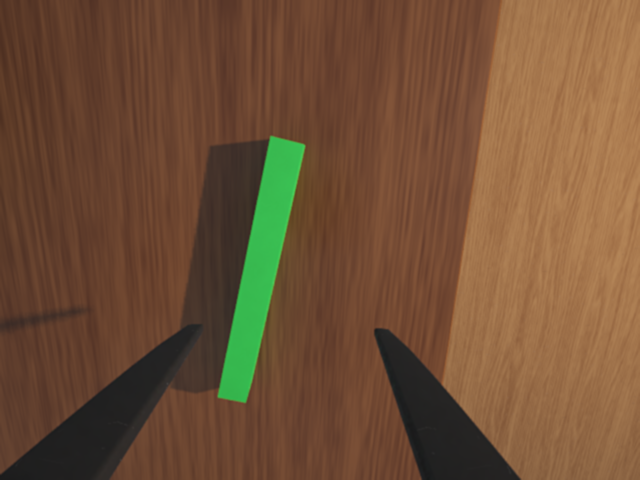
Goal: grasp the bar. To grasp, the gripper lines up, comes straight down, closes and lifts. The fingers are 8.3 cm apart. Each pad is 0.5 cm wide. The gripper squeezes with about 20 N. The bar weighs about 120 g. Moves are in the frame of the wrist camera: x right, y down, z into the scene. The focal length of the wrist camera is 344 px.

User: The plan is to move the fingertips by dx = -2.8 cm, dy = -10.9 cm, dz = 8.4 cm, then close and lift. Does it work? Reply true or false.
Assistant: true

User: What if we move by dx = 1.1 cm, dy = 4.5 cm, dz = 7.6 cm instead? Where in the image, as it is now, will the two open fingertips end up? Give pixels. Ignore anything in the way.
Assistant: (255, 364) and (372, 367)

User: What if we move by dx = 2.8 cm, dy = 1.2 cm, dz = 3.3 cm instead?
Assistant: (271, 334) and (413, 337)
